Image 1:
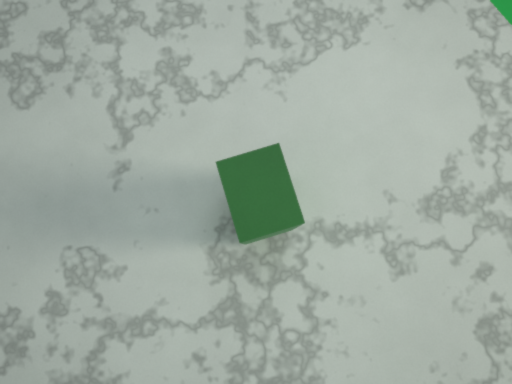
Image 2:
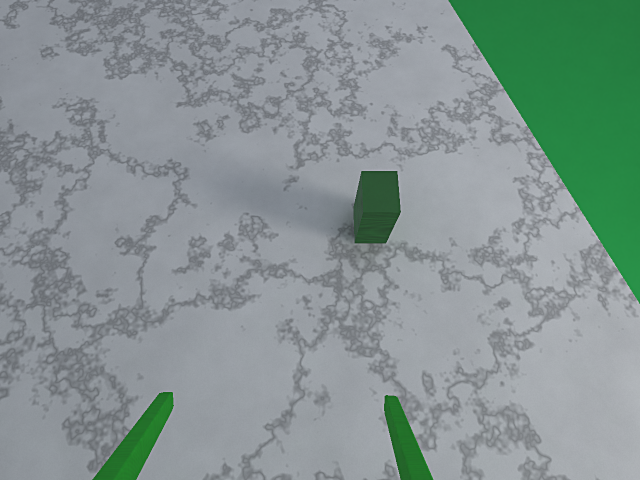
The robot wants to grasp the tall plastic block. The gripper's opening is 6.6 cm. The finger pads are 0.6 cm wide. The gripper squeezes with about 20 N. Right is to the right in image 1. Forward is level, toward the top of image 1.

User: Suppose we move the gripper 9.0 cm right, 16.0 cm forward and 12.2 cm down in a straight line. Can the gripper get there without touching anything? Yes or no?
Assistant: Yes
